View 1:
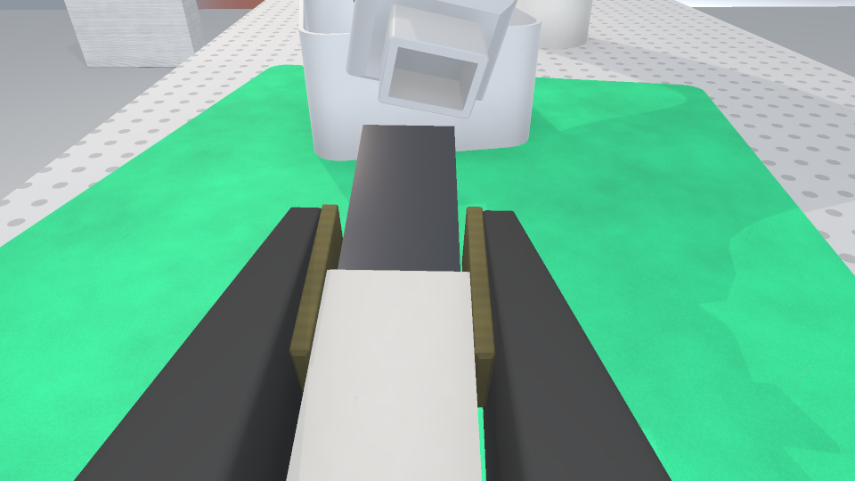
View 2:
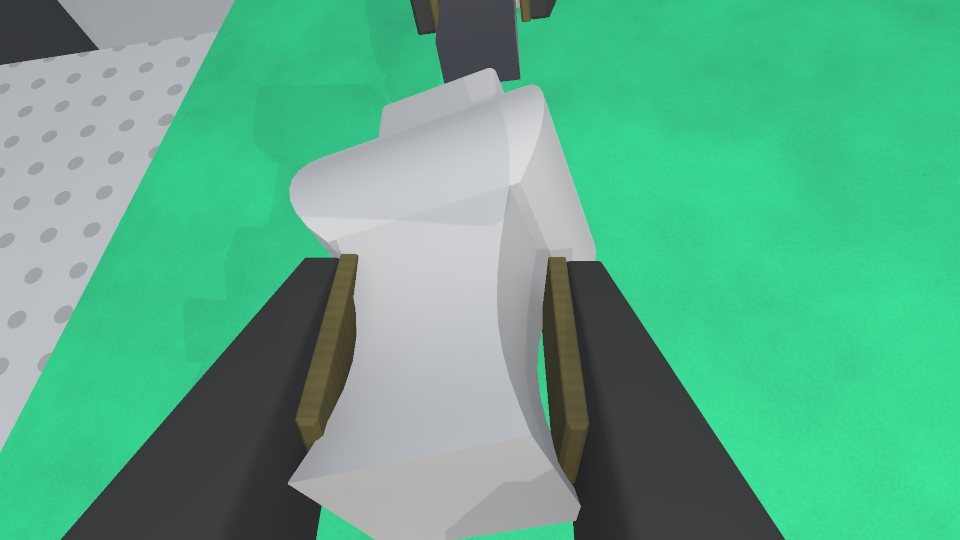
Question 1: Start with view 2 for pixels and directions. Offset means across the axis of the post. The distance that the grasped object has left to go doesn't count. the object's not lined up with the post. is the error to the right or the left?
to the left

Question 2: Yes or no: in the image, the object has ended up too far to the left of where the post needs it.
Yes

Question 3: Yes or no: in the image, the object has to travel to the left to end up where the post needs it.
No

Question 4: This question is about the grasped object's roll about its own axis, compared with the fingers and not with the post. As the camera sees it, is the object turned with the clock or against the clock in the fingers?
against

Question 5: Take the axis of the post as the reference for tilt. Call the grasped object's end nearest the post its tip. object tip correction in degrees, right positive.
2

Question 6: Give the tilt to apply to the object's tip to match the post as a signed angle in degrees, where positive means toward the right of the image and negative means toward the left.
+2°

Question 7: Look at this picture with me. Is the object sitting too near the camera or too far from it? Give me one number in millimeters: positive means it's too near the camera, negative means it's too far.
+1 mm

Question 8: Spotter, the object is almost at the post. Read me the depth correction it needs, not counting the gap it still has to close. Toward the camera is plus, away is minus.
-1 mm

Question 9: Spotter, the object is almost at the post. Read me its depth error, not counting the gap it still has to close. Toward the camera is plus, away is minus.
+1 mm

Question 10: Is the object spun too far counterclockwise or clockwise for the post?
Counterclockwise

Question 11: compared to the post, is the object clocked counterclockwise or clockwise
counterclockwise

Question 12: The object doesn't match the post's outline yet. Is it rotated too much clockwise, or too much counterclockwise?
It's rotated too much counterclockwise.
